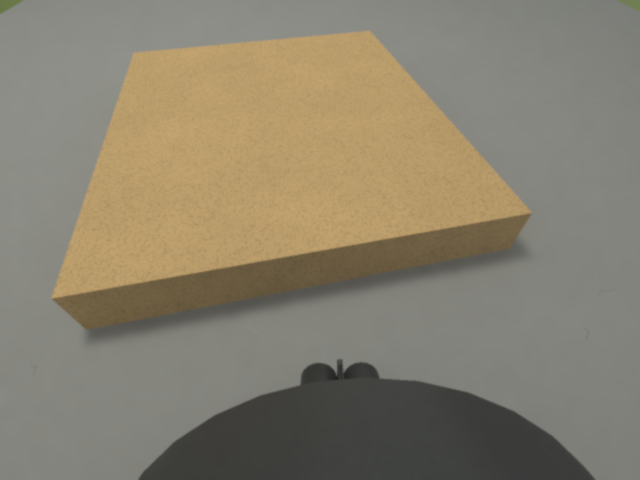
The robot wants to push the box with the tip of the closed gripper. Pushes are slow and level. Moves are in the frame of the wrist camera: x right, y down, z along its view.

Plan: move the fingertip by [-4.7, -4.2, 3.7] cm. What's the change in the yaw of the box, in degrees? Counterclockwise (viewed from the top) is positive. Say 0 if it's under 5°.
-8
